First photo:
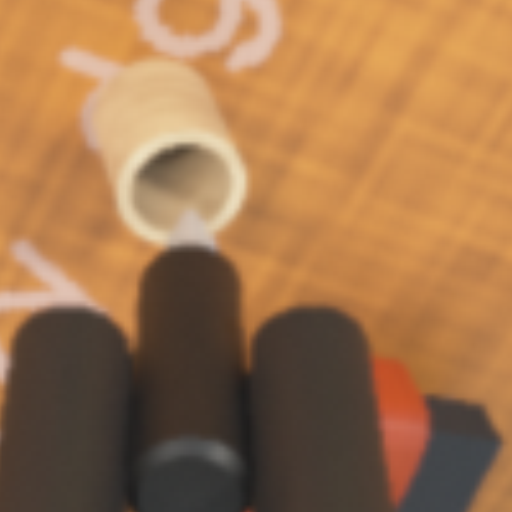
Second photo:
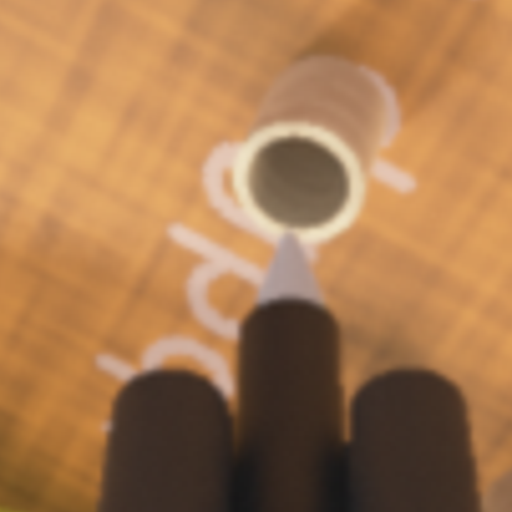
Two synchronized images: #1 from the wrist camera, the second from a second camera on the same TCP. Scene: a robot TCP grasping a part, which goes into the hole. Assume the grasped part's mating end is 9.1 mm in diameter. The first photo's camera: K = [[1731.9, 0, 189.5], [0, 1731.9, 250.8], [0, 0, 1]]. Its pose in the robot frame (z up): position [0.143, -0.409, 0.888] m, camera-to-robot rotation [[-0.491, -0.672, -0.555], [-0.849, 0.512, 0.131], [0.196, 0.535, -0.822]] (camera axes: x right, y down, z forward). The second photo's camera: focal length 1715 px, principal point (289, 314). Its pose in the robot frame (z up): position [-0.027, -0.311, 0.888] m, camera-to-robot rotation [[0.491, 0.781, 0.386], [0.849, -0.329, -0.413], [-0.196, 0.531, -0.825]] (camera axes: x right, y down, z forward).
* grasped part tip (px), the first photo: (190, 216)
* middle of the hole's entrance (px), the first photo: (181, 188)
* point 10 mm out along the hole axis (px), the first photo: (198, 234)
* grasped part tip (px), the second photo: (289, 236)
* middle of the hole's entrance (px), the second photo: (298, 183)
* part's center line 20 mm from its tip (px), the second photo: (289, 354)
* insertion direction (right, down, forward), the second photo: [0.20, -0.53, 0.82]
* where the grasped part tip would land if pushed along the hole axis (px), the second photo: (304, 197)
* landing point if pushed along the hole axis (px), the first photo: (174, 176)
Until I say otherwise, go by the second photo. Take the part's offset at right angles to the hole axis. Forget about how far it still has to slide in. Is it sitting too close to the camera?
No
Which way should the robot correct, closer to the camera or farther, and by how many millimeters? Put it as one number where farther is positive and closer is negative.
-1 mm
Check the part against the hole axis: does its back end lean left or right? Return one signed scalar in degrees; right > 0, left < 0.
13
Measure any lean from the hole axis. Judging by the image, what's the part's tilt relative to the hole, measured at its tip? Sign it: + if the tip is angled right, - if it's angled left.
-13°
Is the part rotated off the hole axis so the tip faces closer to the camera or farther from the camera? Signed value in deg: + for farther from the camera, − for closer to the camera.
-2
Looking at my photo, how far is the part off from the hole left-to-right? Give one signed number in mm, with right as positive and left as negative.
+1 mm
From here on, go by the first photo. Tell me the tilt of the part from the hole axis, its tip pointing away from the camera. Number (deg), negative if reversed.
10
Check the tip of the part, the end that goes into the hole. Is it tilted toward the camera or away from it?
Away from it
